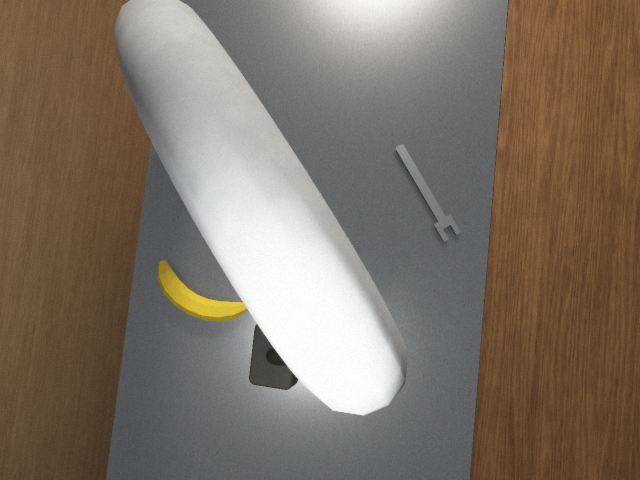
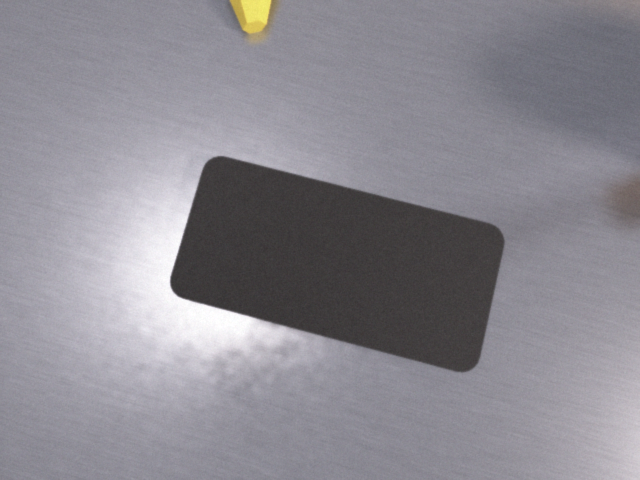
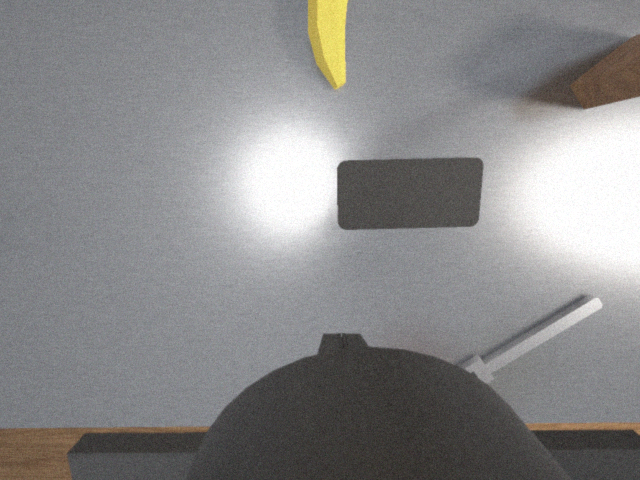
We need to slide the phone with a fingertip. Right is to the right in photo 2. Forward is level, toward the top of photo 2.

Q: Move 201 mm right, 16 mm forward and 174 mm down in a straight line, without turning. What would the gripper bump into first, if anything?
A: Nothing
